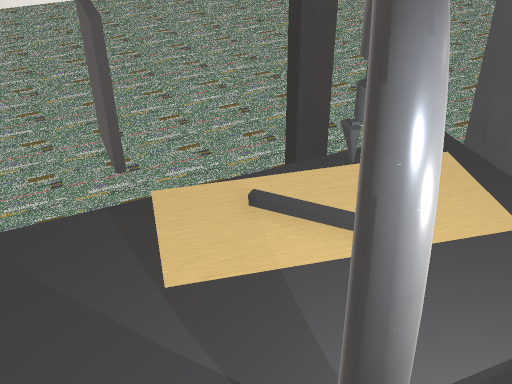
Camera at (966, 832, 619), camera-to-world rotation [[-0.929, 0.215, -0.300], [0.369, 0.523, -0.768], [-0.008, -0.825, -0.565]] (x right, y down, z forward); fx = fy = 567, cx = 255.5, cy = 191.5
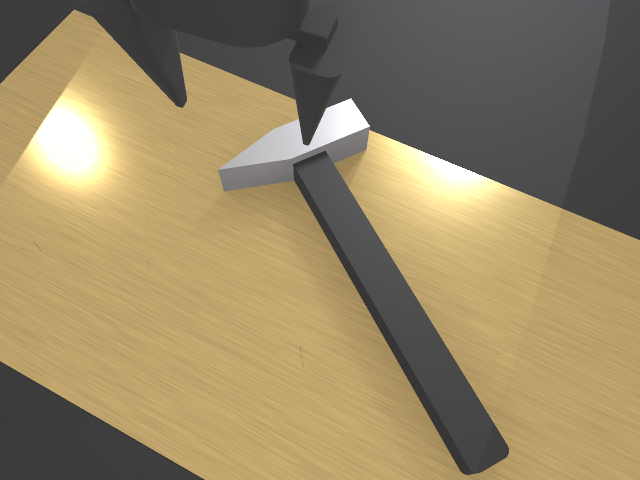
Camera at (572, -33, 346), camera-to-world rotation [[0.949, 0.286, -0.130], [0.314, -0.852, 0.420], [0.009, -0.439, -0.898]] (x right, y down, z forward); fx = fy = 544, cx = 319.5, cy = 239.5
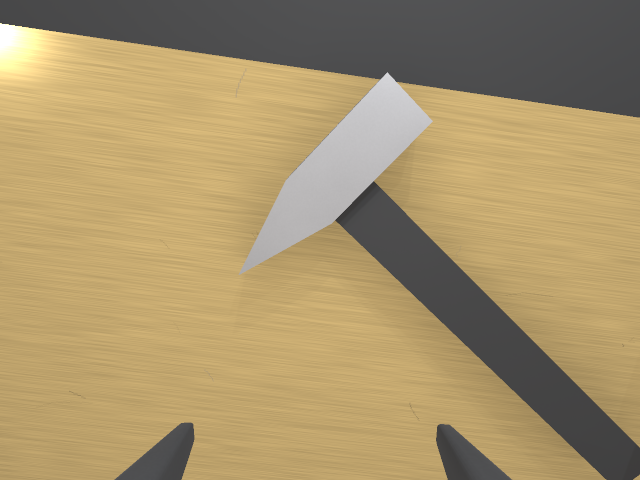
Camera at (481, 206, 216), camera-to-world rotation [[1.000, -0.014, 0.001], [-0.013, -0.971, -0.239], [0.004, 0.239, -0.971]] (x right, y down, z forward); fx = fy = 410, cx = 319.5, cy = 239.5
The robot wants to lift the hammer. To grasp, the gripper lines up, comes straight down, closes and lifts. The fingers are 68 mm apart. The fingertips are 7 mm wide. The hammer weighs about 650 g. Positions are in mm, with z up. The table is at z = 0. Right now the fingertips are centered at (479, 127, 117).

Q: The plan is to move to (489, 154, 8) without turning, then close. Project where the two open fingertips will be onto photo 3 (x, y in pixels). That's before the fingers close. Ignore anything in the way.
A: (269, 241) and (400, 242)

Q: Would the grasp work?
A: No.
